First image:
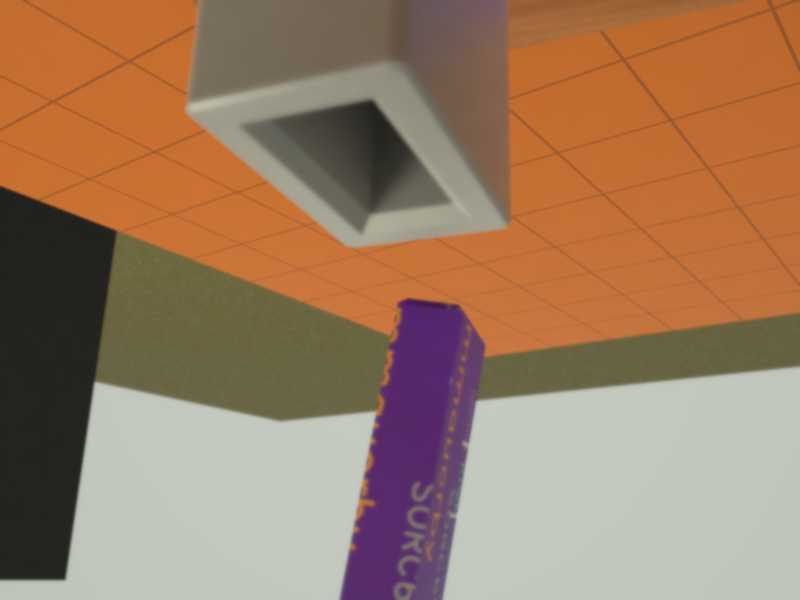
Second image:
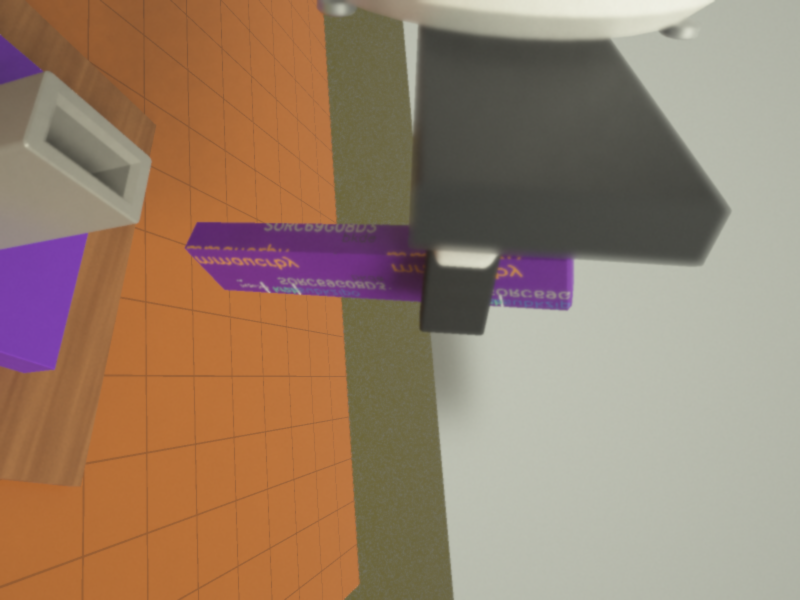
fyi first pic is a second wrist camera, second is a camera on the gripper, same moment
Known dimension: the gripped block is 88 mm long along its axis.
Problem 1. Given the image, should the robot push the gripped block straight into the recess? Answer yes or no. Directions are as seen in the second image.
No. Swing the gripped block's back end 9° up in the image and 5° away from the camera, pivoting on its tip. Roll it 9° counterclockwise, as seen from its back end. Shift the gripped block 27 mm up in the image and 26 mm toward the camera. Then push it straight in.

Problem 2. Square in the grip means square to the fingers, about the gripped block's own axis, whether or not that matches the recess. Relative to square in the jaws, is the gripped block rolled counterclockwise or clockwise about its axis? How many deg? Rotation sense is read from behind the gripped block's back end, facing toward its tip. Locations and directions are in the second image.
counterclockwise, 16°
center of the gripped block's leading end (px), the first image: [446, 318]
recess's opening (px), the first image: [369, 178]
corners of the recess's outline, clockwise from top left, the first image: [264, 130], [368, 111], [454, 217], [369, 228]
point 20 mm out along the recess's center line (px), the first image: [358, 417]
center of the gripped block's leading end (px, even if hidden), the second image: [208, 257]
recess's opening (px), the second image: [97, 152]
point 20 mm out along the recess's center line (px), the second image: [182, 132]
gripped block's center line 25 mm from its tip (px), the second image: [295, 260]
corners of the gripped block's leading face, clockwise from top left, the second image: [194, 227], [229, 266], [221, 285], [184, 247]
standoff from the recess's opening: 1 mm
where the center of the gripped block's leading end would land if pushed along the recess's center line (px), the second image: [204, 257]
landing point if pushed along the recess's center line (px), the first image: [446, 310]
